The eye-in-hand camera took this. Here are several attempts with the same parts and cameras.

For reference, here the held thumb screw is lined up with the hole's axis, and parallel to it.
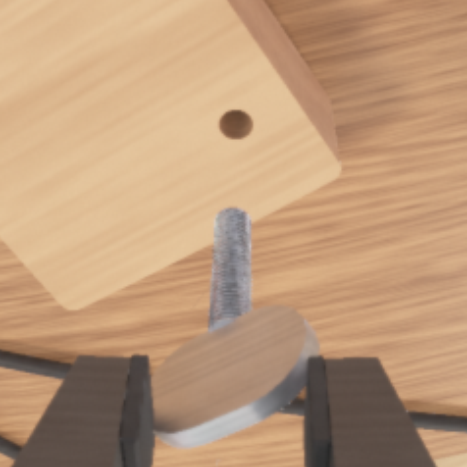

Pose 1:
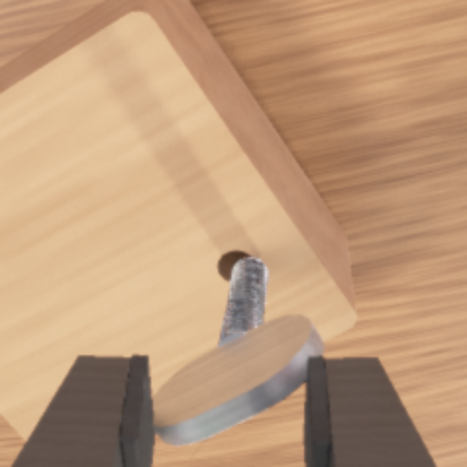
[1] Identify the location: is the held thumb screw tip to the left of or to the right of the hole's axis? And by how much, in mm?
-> right, 2.4 mm
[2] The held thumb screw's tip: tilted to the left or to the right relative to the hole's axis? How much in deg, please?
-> right, 2°
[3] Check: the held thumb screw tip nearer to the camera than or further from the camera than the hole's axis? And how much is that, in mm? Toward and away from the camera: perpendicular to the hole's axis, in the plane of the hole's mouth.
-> further, 0.1 mm
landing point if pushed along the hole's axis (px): (250, 268)

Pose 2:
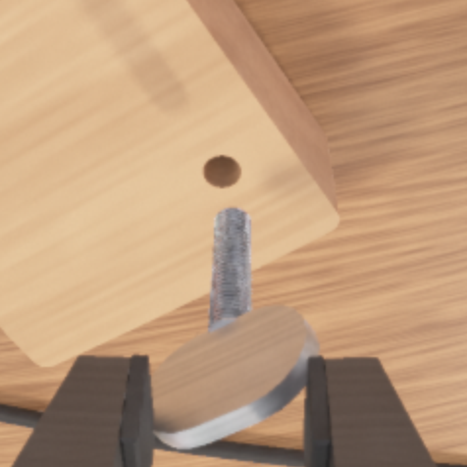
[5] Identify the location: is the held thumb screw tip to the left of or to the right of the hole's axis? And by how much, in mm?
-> right, 2.1 mm
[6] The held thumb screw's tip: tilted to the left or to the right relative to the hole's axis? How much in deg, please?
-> 0°
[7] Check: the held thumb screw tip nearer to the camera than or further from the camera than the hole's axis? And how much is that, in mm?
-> further, 2.1 mm
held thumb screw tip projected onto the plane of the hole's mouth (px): (233, 182)

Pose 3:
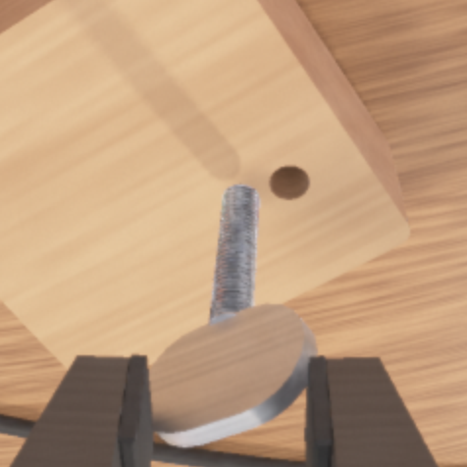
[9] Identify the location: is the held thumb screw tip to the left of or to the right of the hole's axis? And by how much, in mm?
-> left, 7.6 mm
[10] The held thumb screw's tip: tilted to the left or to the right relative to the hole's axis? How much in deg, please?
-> right, 3°
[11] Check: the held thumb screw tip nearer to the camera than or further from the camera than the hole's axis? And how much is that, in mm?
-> further, 0.5 mm
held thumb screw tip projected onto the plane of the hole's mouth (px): (241, 186)

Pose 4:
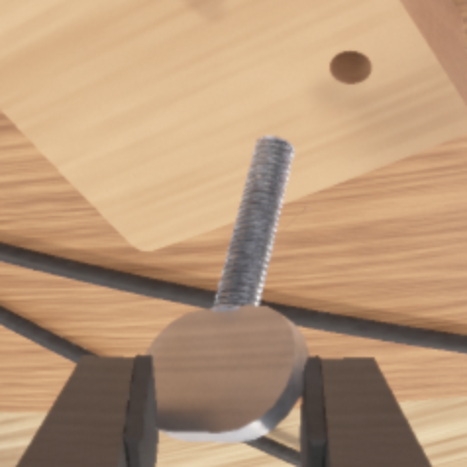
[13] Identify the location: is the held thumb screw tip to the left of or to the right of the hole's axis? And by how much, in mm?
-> left, 10.2 mm
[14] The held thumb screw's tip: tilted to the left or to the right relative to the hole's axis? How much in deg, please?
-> right, 6°
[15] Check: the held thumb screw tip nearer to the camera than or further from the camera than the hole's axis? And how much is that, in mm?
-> further, 6.2 mm
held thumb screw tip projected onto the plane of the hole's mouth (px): (282, 93)
